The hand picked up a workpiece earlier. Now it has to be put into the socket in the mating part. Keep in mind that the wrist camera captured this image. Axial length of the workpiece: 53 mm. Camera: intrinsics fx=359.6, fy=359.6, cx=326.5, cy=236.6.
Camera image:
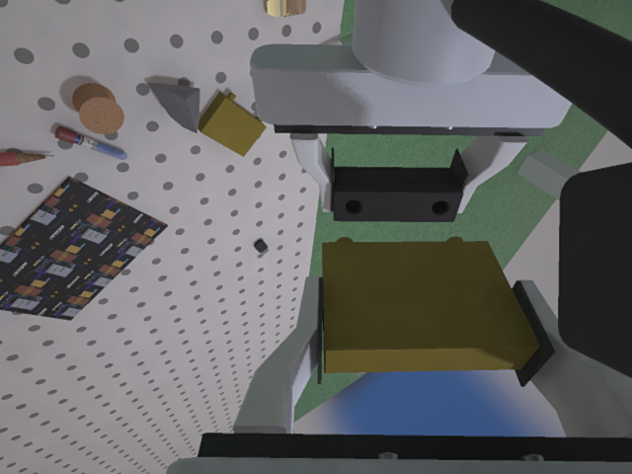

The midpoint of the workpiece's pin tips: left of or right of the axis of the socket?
Left
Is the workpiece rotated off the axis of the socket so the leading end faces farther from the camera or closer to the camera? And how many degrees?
1° closer
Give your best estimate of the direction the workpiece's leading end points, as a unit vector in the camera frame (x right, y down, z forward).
[-0.03, -0.69, 0.72]
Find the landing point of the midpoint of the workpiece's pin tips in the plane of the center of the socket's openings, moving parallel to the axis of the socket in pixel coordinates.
(386,185)
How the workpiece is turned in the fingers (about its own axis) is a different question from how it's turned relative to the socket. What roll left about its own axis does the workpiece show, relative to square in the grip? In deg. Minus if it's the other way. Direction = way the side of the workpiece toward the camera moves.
0
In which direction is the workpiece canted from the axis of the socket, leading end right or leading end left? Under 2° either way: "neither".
neither
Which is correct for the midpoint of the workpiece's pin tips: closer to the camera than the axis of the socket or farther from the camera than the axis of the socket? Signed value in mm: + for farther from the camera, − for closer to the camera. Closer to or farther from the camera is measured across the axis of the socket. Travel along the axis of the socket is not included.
-15.5
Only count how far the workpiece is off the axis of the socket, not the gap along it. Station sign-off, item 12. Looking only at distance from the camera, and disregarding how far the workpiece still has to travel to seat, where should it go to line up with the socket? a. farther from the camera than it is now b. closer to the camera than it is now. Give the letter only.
a
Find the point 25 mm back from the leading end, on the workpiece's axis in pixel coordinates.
(410,289)
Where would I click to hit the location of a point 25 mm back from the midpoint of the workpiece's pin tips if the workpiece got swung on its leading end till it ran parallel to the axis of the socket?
(409,289)
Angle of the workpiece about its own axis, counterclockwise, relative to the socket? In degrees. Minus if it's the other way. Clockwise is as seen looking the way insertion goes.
0
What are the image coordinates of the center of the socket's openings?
(396,207)
